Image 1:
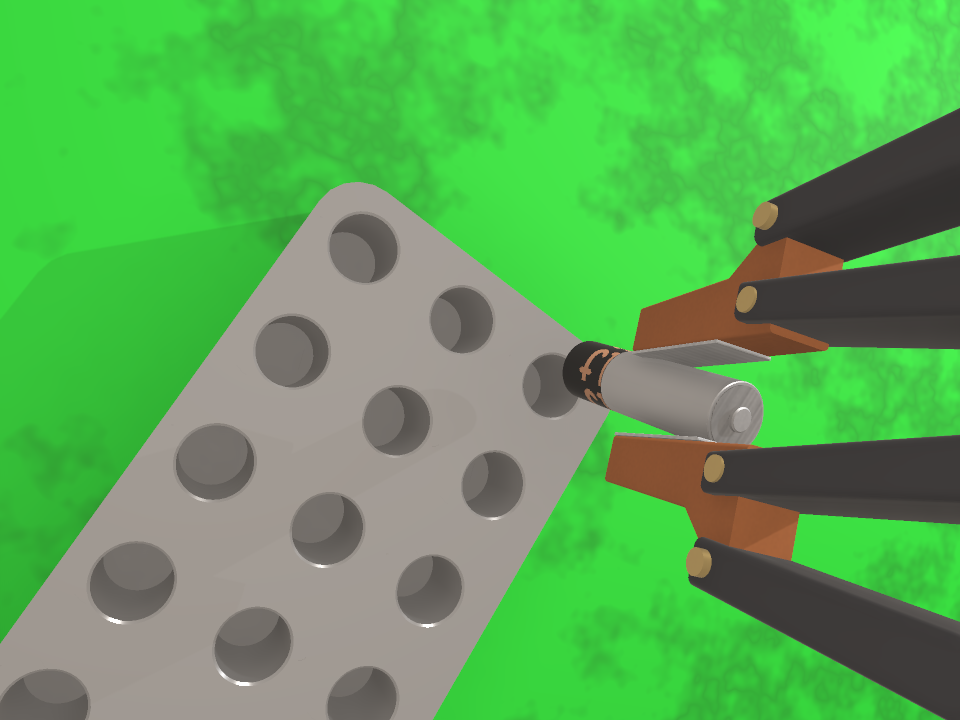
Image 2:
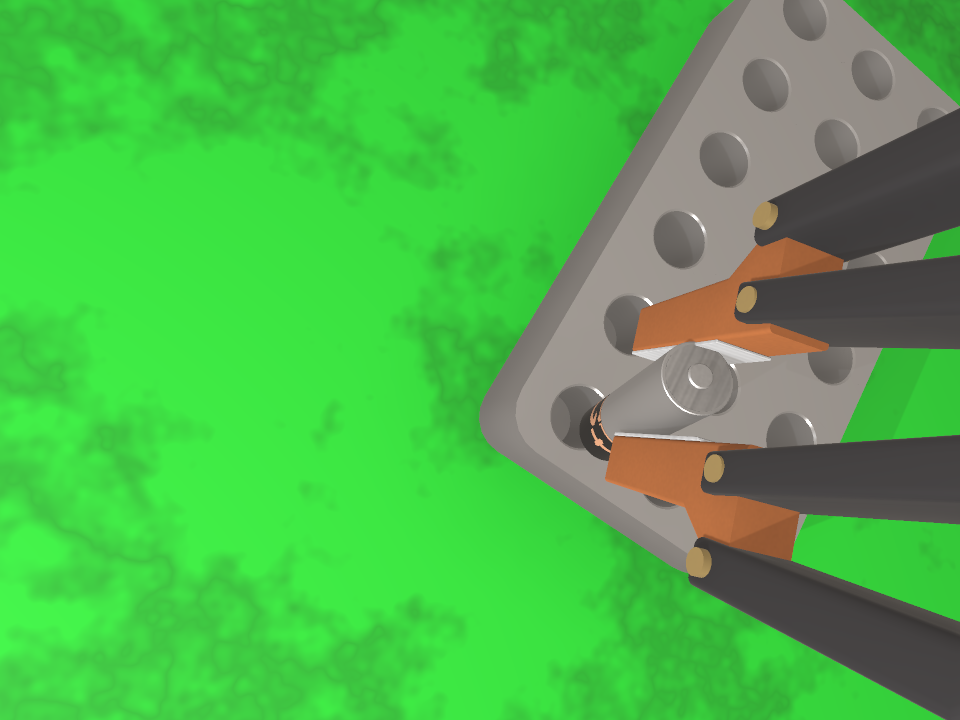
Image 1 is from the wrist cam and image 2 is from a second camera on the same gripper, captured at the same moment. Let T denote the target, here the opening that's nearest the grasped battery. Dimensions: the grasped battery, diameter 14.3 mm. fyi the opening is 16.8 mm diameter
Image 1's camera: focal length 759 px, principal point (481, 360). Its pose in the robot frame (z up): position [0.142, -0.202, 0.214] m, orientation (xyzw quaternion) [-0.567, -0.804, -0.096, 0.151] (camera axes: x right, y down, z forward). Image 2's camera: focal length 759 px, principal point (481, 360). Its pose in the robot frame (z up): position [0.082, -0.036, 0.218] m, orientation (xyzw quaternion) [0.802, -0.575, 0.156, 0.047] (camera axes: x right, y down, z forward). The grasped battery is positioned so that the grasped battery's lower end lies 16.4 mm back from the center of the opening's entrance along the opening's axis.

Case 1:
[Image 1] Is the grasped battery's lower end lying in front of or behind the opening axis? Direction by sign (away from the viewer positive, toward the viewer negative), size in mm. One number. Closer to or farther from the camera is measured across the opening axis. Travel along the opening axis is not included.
1.0

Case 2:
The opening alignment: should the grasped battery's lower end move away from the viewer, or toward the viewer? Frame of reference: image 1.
toward

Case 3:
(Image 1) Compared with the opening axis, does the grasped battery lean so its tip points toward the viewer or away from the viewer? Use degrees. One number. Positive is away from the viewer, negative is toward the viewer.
-7

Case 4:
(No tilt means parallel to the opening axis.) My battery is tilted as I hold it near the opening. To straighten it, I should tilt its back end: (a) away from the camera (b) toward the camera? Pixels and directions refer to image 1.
b
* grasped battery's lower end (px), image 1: (586, 369)
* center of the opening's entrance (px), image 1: (553, 386)
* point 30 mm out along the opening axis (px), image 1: (610, 388)
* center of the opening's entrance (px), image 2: (581, 416)
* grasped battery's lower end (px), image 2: (606, 432)
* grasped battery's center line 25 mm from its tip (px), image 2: (645, 409)
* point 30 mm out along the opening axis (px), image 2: (636, 412)
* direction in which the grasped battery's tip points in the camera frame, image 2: [-0.19, 0.29, 0.94]
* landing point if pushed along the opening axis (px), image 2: (578, 433)
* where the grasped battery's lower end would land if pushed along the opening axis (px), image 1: (556, 369)
